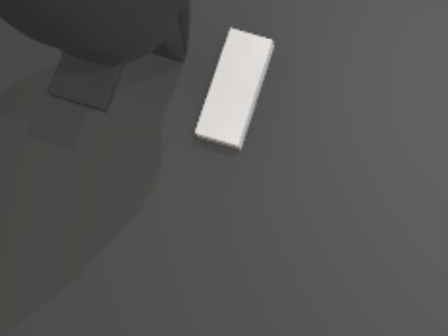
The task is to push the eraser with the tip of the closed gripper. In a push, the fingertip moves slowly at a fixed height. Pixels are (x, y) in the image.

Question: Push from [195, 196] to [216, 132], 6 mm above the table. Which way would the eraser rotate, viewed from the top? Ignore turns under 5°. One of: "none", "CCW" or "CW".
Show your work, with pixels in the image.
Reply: In the image, it goes mostly up.
The center of mass is at [235, 88].
The push's line passes through the center of mass.
Pushing up, through the center of mass, slides it with almost no turn.
Answer: none
